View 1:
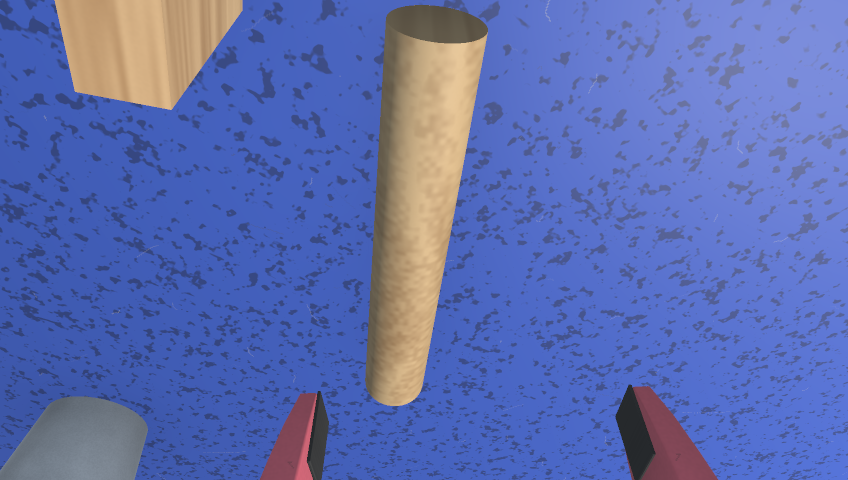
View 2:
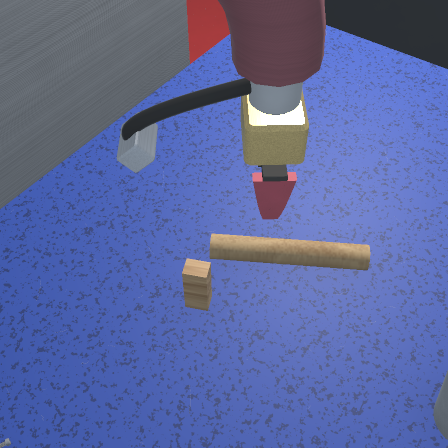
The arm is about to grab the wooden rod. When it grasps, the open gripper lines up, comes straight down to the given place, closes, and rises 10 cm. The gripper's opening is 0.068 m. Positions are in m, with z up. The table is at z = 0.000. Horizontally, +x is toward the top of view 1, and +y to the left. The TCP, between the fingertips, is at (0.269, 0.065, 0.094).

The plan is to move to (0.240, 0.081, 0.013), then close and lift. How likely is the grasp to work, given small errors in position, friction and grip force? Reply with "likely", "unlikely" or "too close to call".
likely

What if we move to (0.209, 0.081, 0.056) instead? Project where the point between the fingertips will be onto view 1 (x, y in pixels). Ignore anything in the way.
(409, 399)

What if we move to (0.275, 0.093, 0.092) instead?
(351, 381)

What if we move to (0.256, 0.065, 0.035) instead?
(456, 262)

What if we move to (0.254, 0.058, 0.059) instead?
(483, 325)

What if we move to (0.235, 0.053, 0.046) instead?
(489, 329)

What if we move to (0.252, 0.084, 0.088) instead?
(392, 419)
